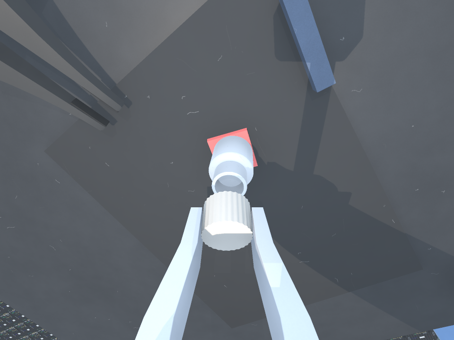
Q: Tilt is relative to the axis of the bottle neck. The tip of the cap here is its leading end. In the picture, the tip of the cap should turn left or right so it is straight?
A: right
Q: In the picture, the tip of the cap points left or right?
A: left
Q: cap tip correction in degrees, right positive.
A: 5
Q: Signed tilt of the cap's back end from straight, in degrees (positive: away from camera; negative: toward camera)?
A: +9°
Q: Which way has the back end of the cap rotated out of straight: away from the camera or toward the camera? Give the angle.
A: Away from the camera, 9°
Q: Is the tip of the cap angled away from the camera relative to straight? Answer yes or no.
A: no
